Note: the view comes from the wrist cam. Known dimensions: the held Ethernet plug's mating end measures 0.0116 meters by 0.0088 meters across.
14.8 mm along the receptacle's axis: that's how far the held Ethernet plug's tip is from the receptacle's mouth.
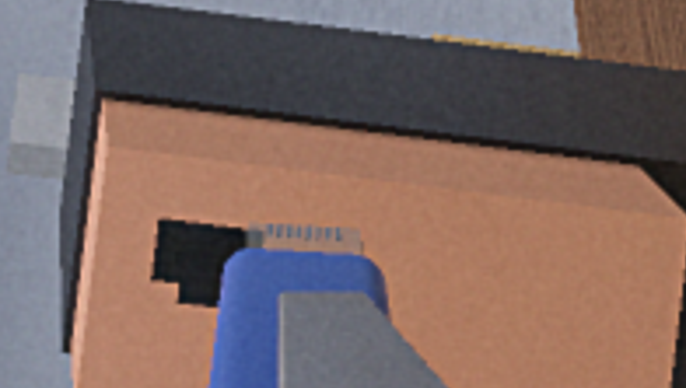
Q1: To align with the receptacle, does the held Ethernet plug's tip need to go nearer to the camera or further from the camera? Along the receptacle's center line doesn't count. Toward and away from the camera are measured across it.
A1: further

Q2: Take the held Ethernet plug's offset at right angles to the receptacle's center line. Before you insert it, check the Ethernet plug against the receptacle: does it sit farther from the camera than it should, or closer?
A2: Closer

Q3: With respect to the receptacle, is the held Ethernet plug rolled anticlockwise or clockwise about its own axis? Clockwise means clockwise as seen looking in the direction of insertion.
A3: anticlockwise

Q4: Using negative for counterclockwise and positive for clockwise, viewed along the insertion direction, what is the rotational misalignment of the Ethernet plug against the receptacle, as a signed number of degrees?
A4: -7°

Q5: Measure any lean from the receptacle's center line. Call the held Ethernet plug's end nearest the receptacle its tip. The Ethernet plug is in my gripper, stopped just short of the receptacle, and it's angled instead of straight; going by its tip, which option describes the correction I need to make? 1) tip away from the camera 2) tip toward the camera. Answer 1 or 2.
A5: 2

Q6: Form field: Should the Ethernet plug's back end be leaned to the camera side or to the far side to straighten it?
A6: The back end should be leaned 5° to the far side.
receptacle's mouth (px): [207, 255]
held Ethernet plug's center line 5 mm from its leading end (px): [304, 274]
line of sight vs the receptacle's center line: 23°
